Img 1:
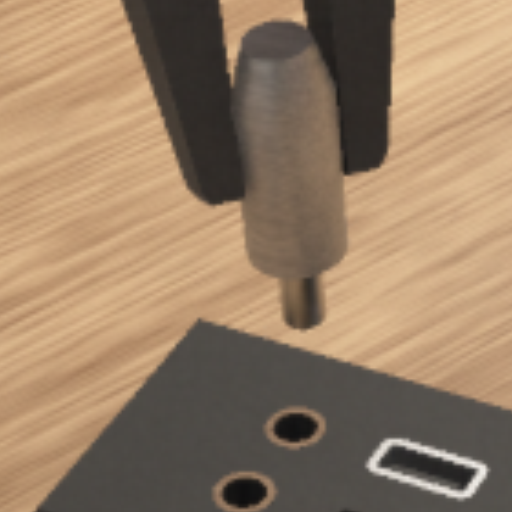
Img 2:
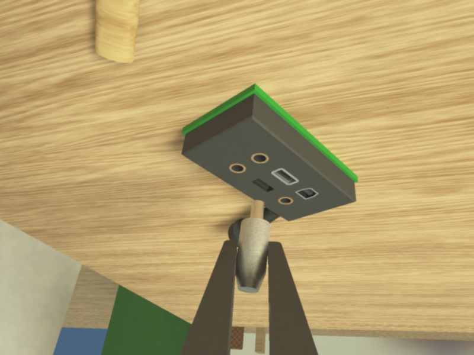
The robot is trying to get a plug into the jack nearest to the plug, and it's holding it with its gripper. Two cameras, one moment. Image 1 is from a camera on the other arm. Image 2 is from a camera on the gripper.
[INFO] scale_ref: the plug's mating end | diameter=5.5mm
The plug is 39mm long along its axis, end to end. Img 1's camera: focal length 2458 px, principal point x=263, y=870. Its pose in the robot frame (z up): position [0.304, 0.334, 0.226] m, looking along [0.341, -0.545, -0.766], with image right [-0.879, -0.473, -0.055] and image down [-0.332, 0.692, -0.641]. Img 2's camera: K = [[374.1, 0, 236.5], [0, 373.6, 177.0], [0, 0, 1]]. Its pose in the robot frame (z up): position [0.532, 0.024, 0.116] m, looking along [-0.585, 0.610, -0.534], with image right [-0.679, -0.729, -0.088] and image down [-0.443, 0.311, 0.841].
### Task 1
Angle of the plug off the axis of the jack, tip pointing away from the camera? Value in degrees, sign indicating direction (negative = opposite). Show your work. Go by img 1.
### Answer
Tip at x=304, y=320
30 mm back along its center line: x=283, y=109
If it were straight, that would be at x=293, y=106
The difference has a component of 2.3 px closer to the camera
At about 4.99 px/mm, that's 2.3 / 4.99 = 0.5 mm
Its rear end leans asin(0.5 / 30) = 1° that way, so its tip points farther from the camera
Final answer: 1
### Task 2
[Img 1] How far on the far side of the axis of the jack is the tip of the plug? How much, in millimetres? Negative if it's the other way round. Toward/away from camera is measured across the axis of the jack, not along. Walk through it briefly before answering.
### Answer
Img 1: tip at x=304, y=320, jack at x=295, y=427
Img 2: tip at x=258, y=201, jack at x=259, y=158
Let g be the gap along the axis, d the offset away from img 1's camera, and s the offset to the right in img 1
s ≈ 2.0 mm
In img 1 it looks 12.9 mm out along the axis: 0.77 g + 0.64 d = 12.9
In img 2 it looks 18.9 mm out along the axis: 0.81 g - 0.55 d + 0.18 s = 18.9
Solving: g = 20.1 mm, d = -4.1 mm
Final answer: -4.1
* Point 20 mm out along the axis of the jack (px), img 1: x=288, y=302
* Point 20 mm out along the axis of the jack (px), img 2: x=257, y=196
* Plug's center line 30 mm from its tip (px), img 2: x=250, y=267
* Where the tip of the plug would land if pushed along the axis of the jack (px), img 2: x=260, y=163
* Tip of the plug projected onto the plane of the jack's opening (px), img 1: x=311, y=446
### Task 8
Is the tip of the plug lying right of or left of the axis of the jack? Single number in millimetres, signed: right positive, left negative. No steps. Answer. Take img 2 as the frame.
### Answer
0.6
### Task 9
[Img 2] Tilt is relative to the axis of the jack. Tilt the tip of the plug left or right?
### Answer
Left
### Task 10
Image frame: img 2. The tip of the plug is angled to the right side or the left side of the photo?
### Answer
It is angled to the right side.
